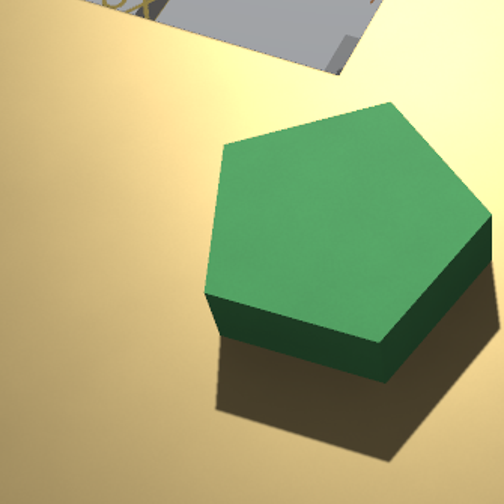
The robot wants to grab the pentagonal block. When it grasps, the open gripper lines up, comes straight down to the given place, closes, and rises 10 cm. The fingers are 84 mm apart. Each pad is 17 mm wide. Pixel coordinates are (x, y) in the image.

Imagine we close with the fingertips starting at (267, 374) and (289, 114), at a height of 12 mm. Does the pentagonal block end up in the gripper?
Yes.
